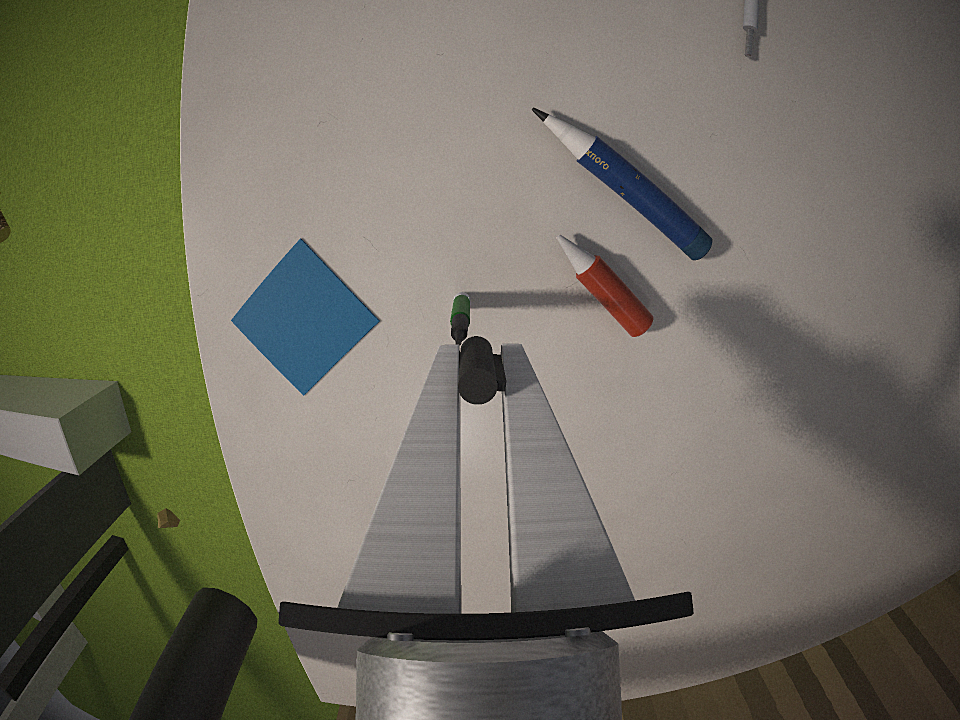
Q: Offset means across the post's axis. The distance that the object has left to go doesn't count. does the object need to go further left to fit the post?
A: yes
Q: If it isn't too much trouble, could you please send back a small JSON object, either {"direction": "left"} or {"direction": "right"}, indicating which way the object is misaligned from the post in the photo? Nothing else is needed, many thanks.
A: {"direction": "right"}
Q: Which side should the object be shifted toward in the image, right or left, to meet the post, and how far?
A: Left, 5.9 mm
